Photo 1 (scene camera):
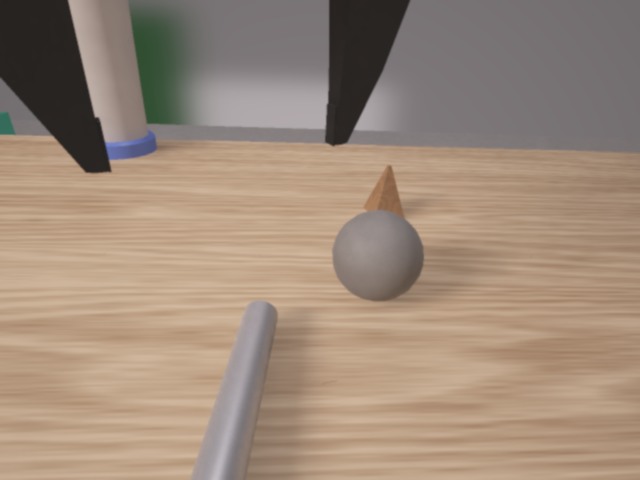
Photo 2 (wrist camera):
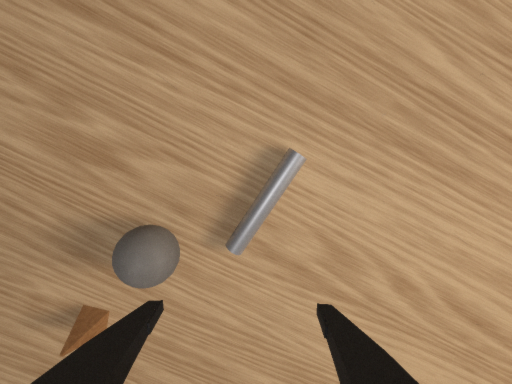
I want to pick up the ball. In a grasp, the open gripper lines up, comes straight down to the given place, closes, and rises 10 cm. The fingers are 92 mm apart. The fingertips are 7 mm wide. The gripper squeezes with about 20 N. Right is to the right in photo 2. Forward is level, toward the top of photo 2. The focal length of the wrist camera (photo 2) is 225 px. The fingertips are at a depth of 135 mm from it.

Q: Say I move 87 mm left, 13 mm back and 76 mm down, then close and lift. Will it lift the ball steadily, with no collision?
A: Yes.

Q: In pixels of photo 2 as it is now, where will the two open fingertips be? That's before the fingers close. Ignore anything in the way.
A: [106, 258] and [203, 260]

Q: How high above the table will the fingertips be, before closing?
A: 35 mm
